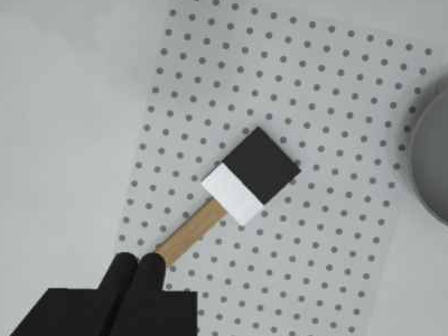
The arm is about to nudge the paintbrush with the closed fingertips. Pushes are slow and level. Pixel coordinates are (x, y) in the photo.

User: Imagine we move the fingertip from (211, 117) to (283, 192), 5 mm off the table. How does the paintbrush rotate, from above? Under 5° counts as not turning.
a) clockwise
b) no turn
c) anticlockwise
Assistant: a
